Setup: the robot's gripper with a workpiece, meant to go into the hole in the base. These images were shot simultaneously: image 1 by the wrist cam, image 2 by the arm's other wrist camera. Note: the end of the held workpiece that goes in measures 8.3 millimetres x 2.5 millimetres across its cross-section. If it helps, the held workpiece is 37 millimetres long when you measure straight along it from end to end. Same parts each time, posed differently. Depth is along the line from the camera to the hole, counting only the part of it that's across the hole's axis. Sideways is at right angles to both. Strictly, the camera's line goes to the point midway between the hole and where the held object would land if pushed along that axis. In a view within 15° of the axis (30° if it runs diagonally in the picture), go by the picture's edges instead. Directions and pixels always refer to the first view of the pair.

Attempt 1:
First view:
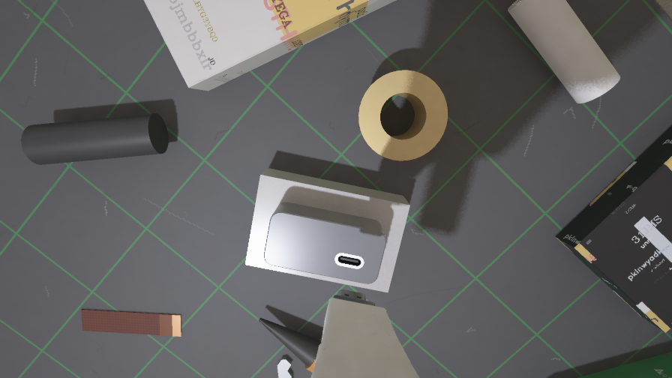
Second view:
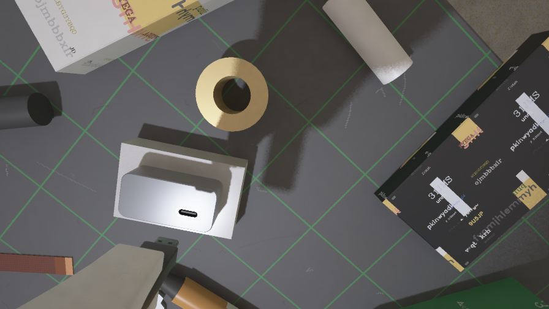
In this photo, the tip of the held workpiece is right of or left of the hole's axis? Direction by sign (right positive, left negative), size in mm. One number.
0.0
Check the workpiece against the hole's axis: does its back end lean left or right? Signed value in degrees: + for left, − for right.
0
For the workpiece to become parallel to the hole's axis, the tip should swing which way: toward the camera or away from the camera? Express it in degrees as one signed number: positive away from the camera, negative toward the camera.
0
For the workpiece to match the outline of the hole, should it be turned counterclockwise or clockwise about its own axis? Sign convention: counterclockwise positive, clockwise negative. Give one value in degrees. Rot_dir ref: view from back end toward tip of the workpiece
0
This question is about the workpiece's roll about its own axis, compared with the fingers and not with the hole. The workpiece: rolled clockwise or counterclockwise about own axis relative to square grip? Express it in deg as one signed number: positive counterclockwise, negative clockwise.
0
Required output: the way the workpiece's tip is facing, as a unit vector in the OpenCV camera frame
[0.01, -0.20, 0.98]

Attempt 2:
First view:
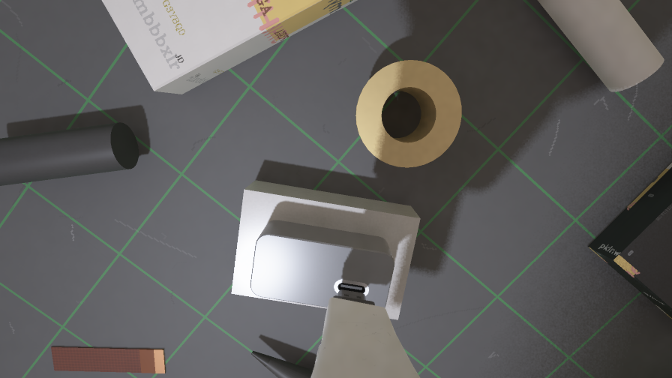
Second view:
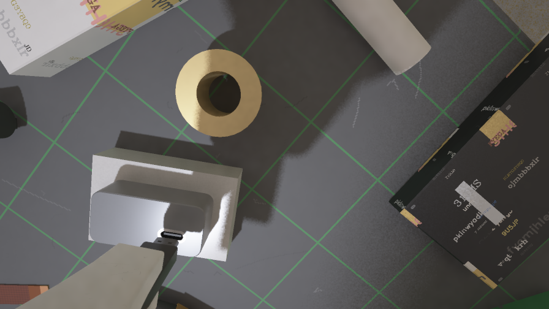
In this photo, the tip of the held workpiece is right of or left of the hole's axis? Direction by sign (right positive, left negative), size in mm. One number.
-0.1
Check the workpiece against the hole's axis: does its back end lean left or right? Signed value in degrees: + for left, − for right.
0
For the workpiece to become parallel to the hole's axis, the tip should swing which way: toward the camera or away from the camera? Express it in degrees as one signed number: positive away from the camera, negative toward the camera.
0
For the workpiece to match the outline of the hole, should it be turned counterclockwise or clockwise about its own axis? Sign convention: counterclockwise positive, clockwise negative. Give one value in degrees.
0
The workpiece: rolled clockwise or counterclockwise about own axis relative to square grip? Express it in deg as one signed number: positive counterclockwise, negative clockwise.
2
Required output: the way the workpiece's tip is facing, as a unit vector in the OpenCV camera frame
[0.01, -0.20, 0.98]

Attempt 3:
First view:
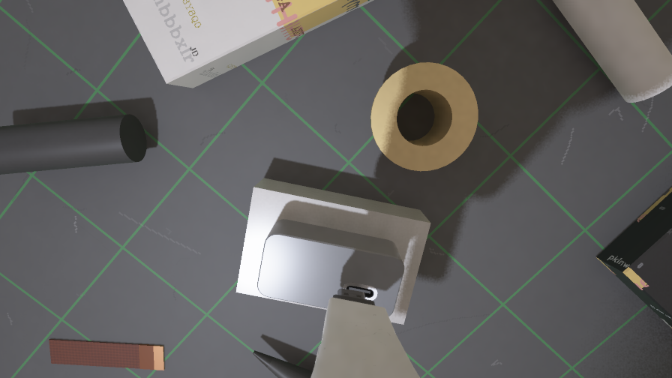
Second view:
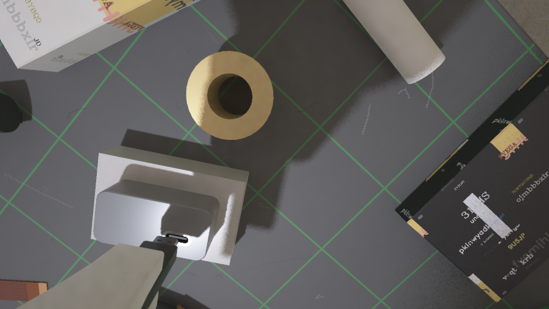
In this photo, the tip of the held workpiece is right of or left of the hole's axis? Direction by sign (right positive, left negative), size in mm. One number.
-2.6
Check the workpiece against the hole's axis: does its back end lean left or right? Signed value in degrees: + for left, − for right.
0
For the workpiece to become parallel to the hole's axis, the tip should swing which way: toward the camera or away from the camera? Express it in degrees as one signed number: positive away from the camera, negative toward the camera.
1
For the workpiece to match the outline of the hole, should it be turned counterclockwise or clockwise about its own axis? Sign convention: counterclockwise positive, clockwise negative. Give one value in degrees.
-1
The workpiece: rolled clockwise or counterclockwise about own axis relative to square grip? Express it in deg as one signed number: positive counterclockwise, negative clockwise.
1
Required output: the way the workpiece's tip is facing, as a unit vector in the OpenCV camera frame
[0.00, -0.21, 0.98]

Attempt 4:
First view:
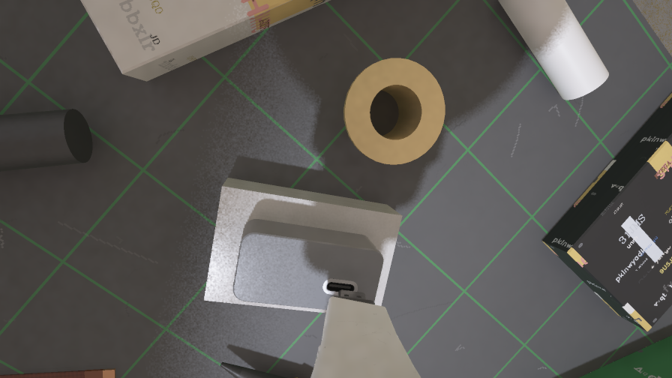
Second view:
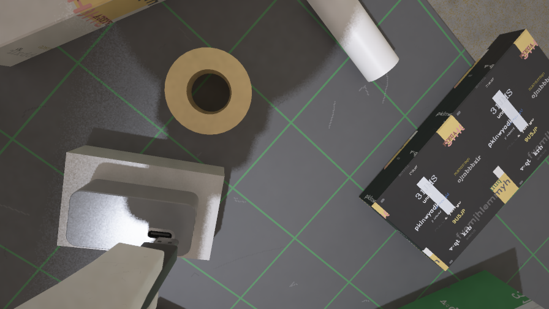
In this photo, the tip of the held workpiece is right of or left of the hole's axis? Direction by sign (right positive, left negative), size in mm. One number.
2.2
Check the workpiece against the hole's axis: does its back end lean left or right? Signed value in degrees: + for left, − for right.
10
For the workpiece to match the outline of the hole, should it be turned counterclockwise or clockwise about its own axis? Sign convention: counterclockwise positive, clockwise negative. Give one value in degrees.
-5
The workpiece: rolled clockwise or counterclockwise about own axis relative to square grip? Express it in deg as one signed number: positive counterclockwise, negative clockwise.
5
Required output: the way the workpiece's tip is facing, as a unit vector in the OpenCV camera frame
[0.01, -0.20, 0.98]

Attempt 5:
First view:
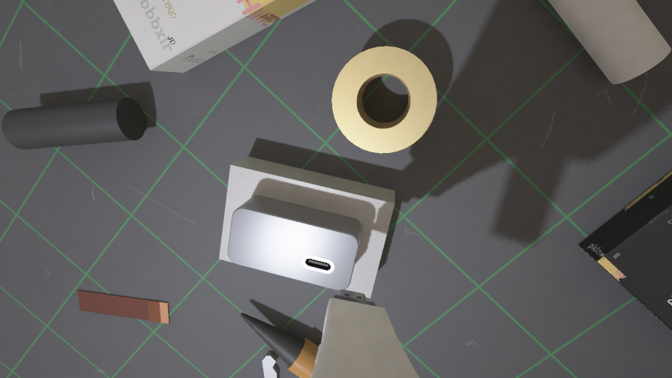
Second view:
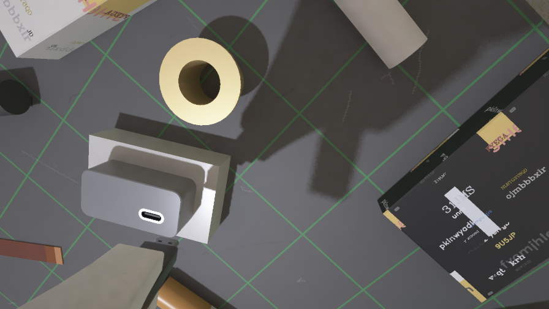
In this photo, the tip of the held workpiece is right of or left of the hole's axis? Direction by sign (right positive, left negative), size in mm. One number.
12.8
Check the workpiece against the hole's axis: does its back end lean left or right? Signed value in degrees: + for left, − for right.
-7
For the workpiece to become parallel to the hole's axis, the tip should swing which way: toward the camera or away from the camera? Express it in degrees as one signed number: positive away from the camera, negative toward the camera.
-6
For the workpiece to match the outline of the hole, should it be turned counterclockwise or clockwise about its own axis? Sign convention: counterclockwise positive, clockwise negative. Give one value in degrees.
0
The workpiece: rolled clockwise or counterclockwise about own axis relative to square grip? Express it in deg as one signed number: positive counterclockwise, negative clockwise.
0
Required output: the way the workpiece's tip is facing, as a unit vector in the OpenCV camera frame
[0.01, -0.20, 0.98]

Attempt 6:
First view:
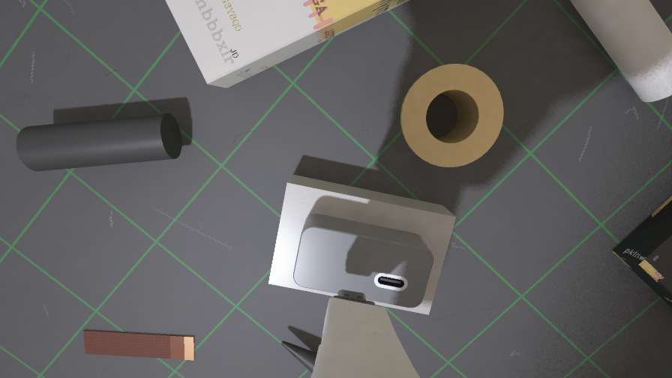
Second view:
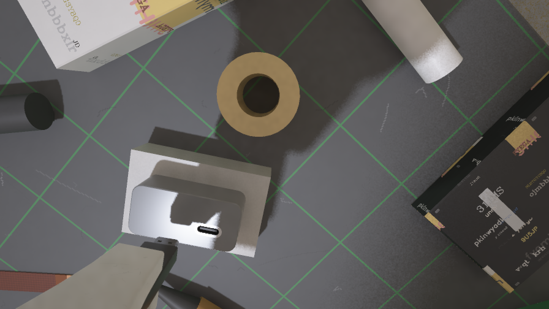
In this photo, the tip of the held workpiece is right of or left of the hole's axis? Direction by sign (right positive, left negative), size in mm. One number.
-12.6
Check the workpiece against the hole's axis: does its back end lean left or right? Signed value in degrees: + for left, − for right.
0
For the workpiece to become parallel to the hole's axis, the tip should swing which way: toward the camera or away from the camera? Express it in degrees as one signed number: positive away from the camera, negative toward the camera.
0
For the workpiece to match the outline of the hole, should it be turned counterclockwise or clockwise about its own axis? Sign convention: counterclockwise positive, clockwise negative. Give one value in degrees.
-2
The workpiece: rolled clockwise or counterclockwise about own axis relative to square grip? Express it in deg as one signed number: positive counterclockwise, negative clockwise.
2
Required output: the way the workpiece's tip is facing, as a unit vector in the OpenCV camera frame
[0.01, -0.20, 0.98]
